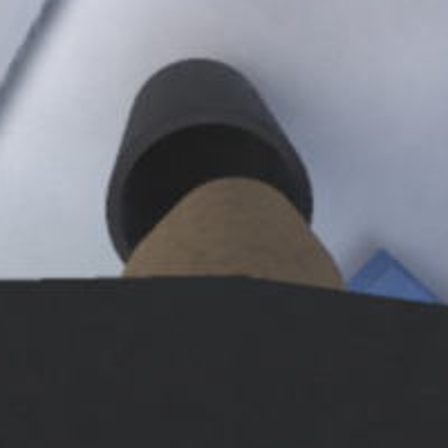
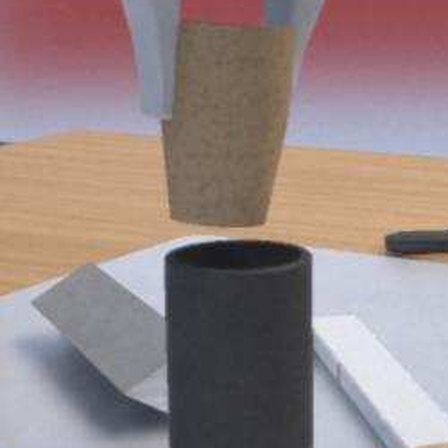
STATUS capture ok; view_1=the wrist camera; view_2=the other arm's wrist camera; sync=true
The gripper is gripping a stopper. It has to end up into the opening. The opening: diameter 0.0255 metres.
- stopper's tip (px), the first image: (235, 245)
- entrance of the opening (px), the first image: (210, 211)
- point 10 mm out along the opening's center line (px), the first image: (214, 237)
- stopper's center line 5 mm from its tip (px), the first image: (234, 260)
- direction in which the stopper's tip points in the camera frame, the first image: [0.04, -0.23, 0.97]
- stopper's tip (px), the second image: (217, 220)
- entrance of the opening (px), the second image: (238, 254)
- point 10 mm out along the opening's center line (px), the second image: (237, 205)
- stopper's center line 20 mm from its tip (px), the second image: (224, 119)
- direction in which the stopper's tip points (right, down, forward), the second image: [-0.07, 0.99, 0.14]
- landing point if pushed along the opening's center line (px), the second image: (218, 255)
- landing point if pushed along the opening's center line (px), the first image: (231, 227)

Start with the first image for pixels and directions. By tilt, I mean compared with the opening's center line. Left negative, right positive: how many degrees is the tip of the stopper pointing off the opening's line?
6°

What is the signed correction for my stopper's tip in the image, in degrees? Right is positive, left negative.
-6°

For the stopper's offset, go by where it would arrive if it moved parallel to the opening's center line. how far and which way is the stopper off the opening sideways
2.5 mm right

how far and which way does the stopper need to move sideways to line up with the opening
2.5 mm left

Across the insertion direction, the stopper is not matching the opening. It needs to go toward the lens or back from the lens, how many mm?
Toward the lens, 2.9 mm.

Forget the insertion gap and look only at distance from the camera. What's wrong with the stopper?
Too far from the camera.

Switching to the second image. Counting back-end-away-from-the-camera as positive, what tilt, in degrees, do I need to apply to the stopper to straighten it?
-4 degrees

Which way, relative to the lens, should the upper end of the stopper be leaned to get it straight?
Toward the lens
